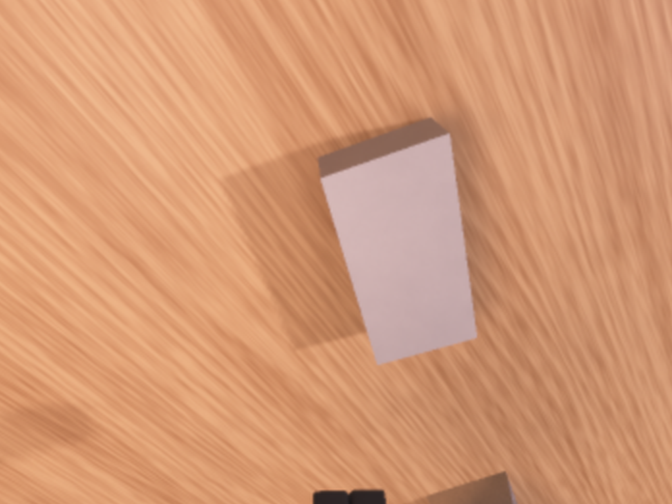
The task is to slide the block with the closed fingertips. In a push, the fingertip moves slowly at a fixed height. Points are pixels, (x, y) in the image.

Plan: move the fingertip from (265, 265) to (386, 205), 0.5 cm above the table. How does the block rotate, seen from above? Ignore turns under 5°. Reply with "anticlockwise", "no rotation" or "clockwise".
clockwise
